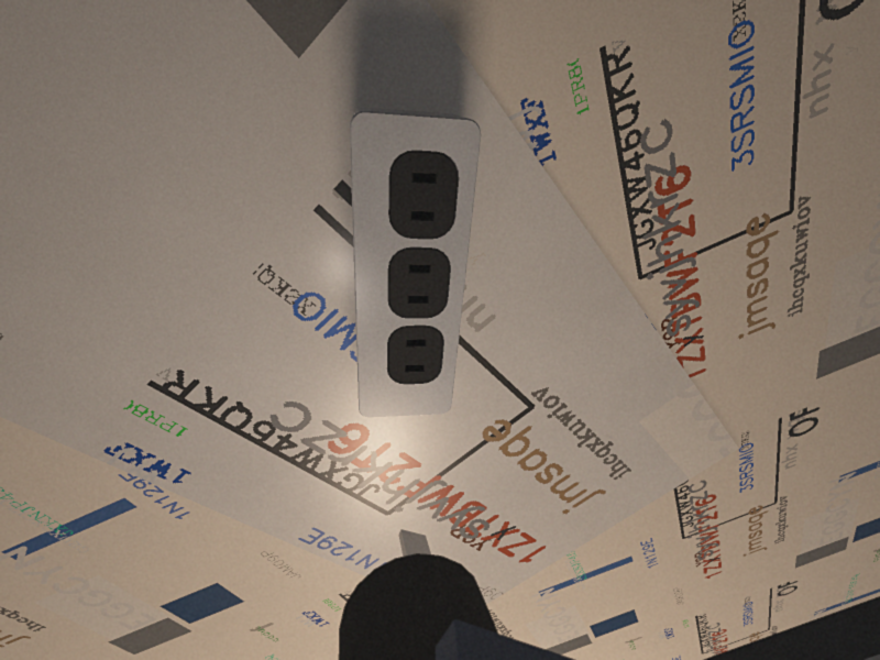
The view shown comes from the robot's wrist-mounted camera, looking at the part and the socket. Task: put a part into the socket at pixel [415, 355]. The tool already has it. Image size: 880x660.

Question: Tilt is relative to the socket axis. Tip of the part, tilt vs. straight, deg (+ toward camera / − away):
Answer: -21°
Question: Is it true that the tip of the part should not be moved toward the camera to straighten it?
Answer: No
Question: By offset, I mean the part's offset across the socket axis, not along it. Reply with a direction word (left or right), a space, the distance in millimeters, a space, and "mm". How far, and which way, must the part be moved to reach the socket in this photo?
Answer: right 11.6 mm
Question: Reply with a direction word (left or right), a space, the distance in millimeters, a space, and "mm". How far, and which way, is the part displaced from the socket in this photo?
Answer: left 11.6 mm
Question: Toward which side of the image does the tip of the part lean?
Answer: Left
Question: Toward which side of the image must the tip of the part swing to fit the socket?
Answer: Right
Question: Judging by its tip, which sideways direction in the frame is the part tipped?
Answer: Left
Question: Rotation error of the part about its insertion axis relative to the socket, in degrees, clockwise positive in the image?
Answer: +23
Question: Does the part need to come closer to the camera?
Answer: No.
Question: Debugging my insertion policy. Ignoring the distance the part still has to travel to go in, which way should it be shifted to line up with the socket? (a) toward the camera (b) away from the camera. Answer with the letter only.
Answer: b
